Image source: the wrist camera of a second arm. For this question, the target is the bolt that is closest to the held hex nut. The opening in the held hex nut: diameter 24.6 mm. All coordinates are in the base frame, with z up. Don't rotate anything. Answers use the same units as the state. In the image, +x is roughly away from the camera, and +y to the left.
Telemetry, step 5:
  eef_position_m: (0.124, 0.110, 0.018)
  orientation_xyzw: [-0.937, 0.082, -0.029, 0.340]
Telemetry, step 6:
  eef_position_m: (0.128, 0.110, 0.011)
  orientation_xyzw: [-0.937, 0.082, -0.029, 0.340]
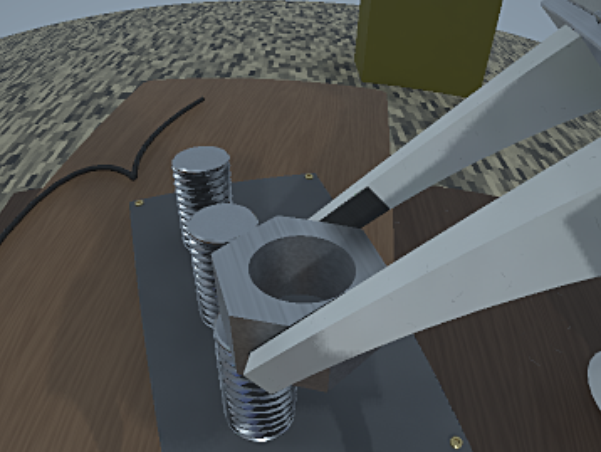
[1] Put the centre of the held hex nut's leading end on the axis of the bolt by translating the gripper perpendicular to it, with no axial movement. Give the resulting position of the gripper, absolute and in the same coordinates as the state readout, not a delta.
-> (0.130, 0.121, 0.011)
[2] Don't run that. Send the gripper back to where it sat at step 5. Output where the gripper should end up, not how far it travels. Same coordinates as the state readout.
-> (0.124, 0.110, 0.018)
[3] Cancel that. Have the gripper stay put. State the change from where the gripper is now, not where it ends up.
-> (0.000, 0.000, 0.000)
